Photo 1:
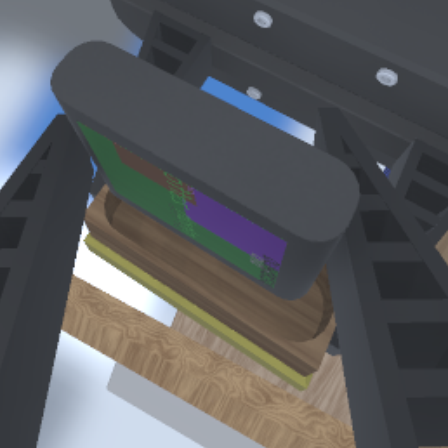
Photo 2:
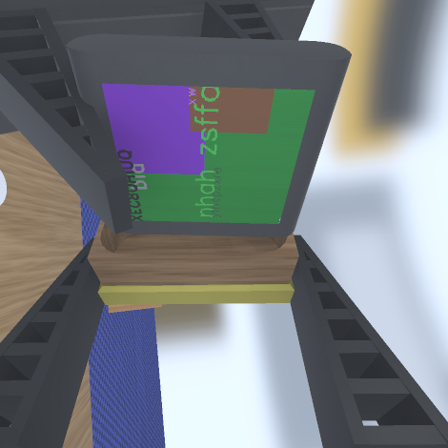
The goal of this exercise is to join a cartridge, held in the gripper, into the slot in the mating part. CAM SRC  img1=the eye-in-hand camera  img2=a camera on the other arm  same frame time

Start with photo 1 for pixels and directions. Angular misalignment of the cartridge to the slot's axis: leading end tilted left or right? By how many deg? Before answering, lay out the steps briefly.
Leading end at [207, 218]
30 mm back along its center line: [198, 162]
If it were straight, that would be at [212, 157]
The difference has a component of 12.9 px left
At about 6.16 px/mm, that's 12.9 / 6.16 = 2.1 mm
Its rear end leans asin(2.1 / 30) = 4° that way, so its leading end points right
Final answer: 4° right
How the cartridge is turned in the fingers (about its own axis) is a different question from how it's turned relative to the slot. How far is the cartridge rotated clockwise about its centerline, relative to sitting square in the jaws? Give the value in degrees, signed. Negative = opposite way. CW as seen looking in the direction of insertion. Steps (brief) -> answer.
Across its leading end, its midline runs from [115, 163] to [313, 281]
Square in the fingers, that would run from [92, 220] to [323, 216]
So it's rolled about 31° clockwise
Final answer: 31
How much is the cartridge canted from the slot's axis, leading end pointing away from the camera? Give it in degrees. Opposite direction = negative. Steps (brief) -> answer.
Leading end at [207, 218]
30 mm back along its center line: [198, 162]
If it were straight, that would be at [212, 157]
The difference has a component of 6.7 px towards the camera
At about 5.76 px/mm, that's 6.7 / 5.76 = 1.2 mm
Its rear end leans asin(1.2 / 30) = 2° that way, so its leading end points away from the camera
Final answer: 2
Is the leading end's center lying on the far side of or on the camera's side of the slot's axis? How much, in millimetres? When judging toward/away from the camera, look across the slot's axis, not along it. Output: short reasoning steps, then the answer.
Photo 1: leading end at [207, 218], slot at [216, 243]
Photo 2: leading end at [205, 219], slot at [194, 227]
Let g be the gap along the axis, d the offset away from photo 1's camera, and s the offset to the right in photo 1
s ≈ -2.4 mm
In photo 1 it looks 4.7 mm out along the axis: 0.27 g + 0.96 d + 0.04 s = 4.7
In photo 2 it looks 2.0 mm out along the axis: 0.64 g - 0.73 d - 0.24 s = 2.0
Solving: g = 6.0 mm, d = 3.3 mm
Final answer: 3.3 mm to the far side
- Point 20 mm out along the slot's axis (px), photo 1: [220, 212]
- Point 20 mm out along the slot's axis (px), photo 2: [189, 175]
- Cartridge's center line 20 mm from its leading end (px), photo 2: [207, 156]
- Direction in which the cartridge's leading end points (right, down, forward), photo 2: [-0.03, 0.75, 0.66]
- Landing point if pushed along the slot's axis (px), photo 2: [206, 233]
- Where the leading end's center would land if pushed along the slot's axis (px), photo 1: [206, 227]
